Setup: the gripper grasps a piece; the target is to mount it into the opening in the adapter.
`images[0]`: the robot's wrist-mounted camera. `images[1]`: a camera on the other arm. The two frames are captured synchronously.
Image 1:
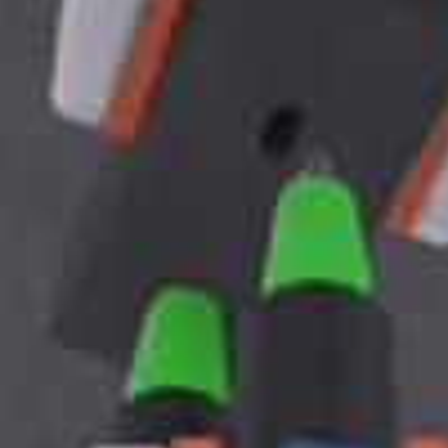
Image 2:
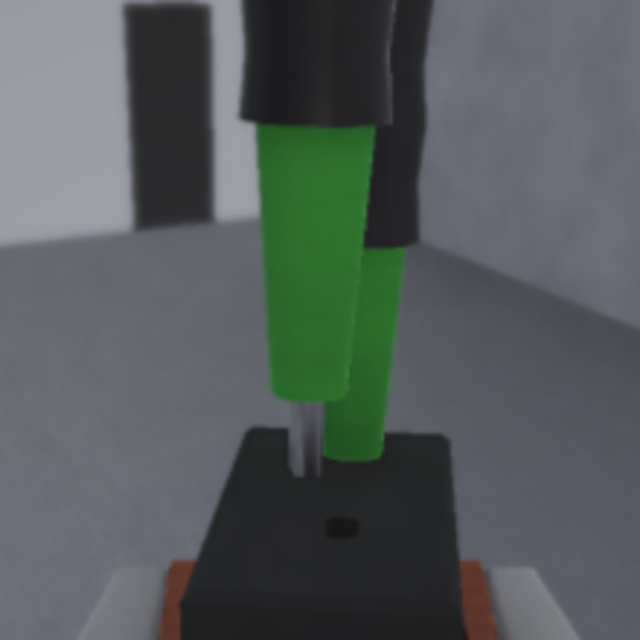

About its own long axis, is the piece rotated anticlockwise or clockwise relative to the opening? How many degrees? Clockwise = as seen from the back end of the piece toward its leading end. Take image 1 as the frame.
Anticlockwise, 15°
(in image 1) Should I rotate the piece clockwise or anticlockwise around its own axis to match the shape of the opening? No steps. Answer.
Clockwise
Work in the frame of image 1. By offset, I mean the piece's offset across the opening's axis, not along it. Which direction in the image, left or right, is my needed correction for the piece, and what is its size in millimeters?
Left, 2 mm
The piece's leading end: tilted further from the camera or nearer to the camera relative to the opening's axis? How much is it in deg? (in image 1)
Nearer, 1°
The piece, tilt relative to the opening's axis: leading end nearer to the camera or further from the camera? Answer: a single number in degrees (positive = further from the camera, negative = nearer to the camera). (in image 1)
-1
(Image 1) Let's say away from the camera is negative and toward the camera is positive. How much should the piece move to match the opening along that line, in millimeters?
+1 mm
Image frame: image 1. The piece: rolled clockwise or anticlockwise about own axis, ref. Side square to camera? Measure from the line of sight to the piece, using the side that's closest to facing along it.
Clockwise
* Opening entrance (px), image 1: (281, 132)
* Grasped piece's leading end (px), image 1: (314, 176)
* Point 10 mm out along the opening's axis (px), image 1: (281, 197)
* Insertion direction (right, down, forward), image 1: [-0.01, -0.58, 0.82]
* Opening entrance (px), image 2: (341, 527)
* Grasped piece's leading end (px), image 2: (305, 470)
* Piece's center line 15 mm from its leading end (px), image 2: (310, 253)
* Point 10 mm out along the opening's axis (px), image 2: (345, 392)
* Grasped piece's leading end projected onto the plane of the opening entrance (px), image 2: (304, 525)
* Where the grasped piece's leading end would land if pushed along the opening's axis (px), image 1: (314, 149)
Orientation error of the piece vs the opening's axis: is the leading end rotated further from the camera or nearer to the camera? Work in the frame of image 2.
Nearer
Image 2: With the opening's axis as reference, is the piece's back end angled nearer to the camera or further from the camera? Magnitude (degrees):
Further, 2°
